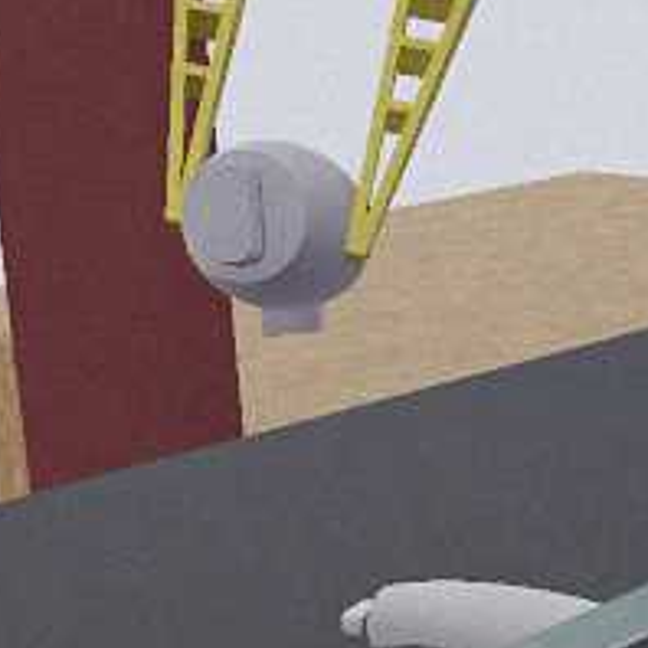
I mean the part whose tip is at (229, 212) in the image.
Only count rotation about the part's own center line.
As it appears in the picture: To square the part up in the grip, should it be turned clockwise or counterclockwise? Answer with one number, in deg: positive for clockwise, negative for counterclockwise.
13

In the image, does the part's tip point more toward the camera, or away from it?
Toward
